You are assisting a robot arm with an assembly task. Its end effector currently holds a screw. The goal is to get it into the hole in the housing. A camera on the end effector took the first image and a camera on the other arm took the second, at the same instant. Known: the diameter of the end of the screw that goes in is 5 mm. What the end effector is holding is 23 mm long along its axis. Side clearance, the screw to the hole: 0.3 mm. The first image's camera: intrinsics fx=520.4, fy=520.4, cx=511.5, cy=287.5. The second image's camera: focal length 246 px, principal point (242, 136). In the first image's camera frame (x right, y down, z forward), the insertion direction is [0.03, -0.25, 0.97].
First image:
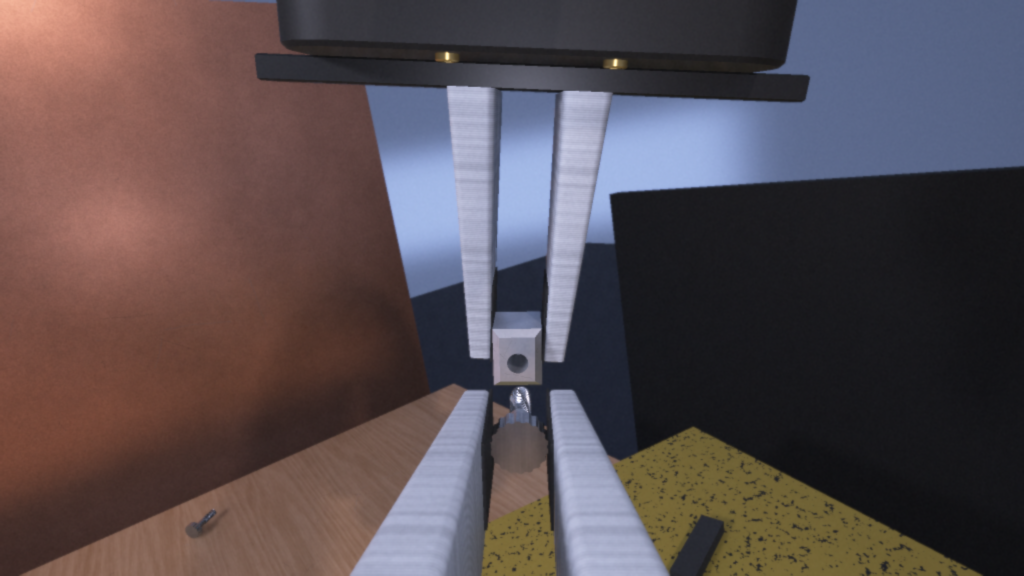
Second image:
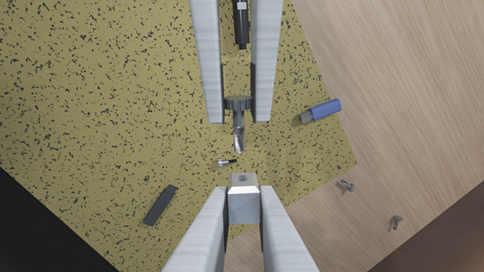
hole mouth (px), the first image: (517, 363)
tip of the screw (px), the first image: (520, 395)
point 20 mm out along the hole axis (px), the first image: (516, 398)
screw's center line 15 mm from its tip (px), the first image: (519, 426)
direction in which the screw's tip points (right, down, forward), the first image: [0.03, -0.25, 0.97]
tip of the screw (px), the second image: (239, 150)
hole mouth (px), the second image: (242, 178)
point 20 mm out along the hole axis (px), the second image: (241, 134)
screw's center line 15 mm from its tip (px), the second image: (238, 117)
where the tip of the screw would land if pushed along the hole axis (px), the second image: (240, 174)
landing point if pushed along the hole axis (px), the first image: (521, 376)

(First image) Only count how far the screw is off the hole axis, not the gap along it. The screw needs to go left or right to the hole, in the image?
Left

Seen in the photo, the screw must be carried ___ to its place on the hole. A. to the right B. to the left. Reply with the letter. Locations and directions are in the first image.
B

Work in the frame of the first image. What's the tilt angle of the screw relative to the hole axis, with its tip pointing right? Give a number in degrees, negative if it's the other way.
0

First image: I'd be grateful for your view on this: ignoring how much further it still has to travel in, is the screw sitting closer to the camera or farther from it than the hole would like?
farther

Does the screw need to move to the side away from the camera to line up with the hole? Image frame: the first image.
No

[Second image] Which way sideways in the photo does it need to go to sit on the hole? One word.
right

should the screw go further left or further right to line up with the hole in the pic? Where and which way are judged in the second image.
further right

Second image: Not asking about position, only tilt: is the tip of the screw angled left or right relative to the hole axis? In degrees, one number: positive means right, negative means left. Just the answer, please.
0

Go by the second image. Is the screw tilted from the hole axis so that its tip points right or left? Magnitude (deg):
0°
